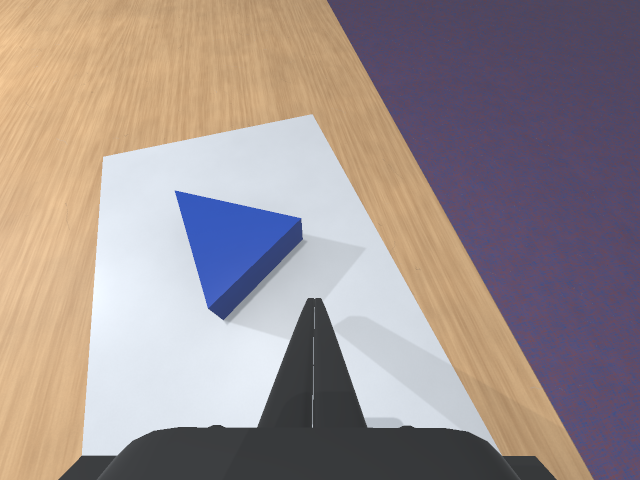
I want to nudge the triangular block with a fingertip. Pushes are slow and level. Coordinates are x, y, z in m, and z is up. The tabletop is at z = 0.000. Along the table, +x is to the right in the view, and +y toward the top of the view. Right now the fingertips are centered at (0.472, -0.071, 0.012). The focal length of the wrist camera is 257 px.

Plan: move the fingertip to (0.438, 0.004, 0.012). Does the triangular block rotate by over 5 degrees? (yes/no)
yes
